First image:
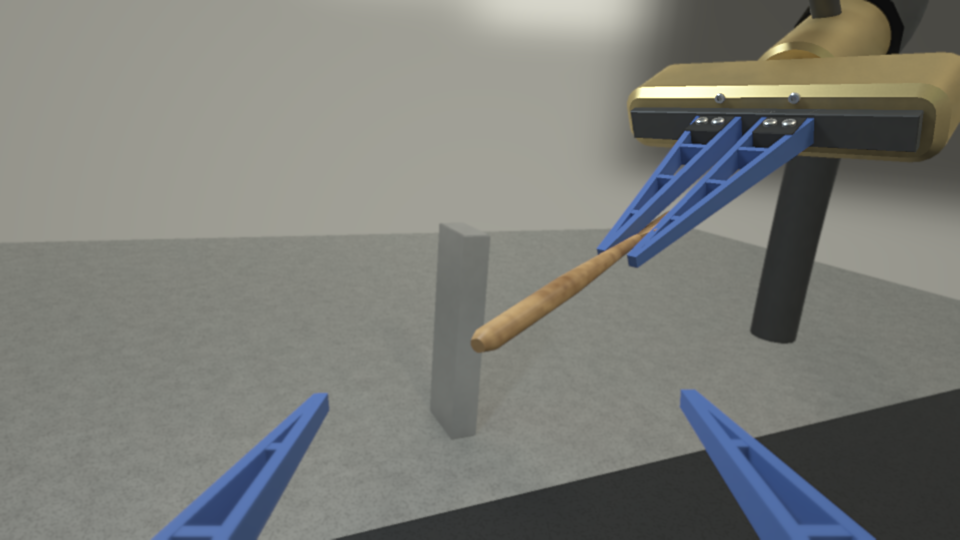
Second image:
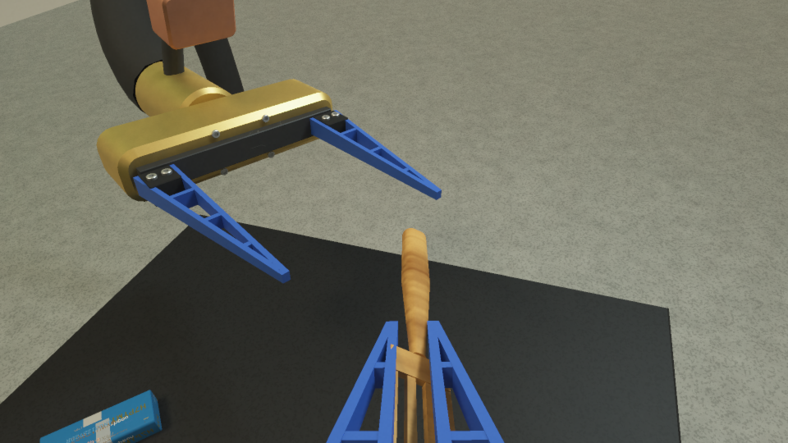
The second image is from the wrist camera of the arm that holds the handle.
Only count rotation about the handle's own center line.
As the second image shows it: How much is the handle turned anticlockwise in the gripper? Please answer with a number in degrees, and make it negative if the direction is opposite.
-27
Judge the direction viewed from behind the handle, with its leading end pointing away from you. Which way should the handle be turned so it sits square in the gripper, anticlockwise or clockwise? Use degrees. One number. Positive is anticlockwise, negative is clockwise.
27
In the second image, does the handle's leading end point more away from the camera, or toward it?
away
